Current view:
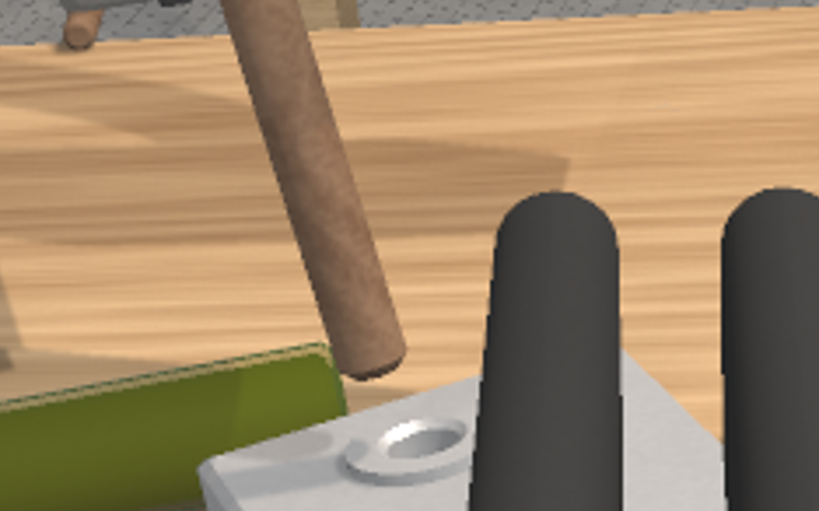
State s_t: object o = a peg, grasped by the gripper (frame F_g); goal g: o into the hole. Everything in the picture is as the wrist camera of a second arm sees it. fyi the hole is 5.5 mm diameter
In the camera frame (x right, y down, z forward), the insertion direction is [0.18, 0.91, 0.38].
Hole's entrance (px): [422, 437]
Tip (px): [376, 372]
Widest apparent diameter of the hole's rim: 76 px
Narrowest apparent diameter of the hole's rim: 30 px
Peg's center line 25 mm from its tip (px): [271, 42]
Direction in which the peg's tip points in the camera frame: [0.28, 0.93, 0.25]
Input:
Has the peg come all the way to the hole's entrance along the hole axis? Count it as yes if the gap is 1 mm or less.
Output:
No
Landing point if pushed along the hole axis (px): [392, 442]
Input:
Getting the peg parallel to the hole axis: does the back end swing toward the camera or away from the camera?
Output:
Toward
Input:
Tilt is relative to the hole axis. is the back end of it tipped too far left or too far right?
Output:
left
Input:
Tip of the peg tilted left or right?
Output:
Right
